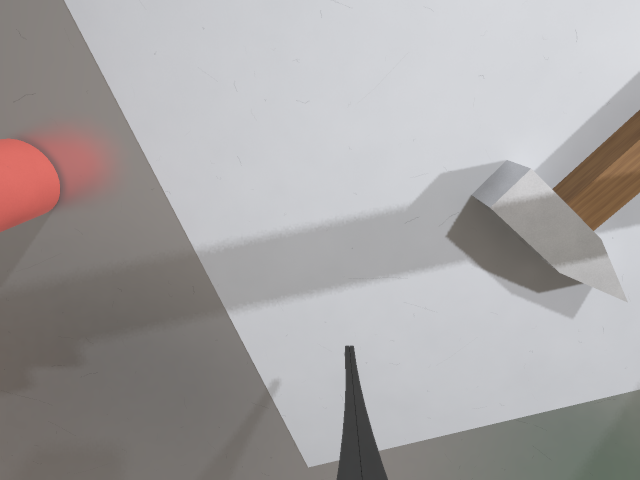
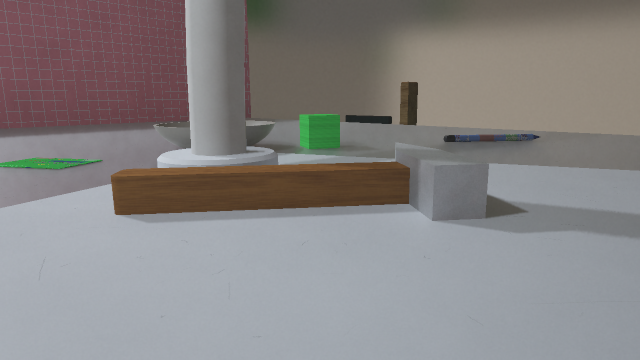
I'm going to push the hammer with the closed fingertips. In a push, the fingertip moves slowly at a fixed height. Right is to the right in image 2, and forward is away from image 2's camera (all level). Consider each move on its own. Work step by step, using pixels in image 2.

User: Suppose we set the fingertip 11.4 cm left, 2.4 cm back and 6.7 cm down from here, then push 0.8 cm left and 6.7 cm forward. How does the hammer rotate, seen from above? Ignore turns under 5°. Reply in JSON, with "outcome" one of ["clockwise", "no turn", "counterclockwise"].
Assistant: Center of mass: (413, 177)
Path: (474, 224) to (417, 189)
The line of the push goes through the center of mass.
That leaves almost no lever to turn it.
Answer: {"outcome": "no turn"}

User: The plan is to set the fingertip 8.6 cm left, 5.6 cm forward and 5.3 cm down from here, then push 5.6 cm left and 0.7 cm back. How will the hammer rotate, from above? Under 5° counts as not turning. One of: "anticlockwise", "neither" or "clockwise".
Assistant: Center of mass: (413, 177)
Path: (476, 162) to (384, 164)
The line of the push goes through the center of mass.
That leaves almost no lever to turn it.
Answer: neither

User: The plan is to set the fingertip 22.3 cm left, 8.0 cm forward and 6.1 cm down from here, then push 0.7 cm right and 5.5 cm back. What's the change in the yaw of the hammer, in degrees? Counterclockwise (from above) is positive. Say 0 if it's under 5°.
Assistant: Center of mass: (413, 177)
Path: (252, 169) to (249, 187)
Looking along the push, its line passes 9.5 cm right of the center of mass.
Pushing on the right turns it counterclockwise.
Answer: 18

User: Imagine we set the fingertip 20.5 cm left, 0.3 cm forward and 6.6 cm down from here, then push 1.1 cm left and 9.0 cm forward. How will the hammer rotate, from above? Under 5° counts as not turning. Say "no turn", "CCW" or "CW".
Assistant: Center of mass: (413, 177)
Path: (264, 207) to (265, 174)
Looking along the push, its line passes 8.7 cm left of the center of mass.
Pushing on the left turns it clockwise.
Answer: CW

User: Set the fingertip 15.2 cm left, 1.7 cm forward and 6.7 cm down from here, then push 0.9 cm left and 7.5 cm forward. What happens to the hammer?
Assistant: Center of mass: (413, 177)
Path: (372, 201) to (345, 175)
Looking along the push, its line passes 3.3 cm left of the center of mass.
Pushing on the left turns it clockwise.
Answer: It slides, and turns clockwise by about 50° (seen from above).

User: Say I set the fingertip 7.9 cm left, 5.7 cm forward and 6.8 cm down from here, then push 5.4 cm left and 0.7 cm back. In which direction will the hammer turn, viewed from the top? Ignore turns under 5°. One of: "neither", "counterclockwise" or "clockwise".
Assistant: Center of mass: (413, 177)
Path: (483, 185) to (396, 188)
The line of the push goes through the center of mass.
That leaves almost no lever to turn it.
Answer: neither
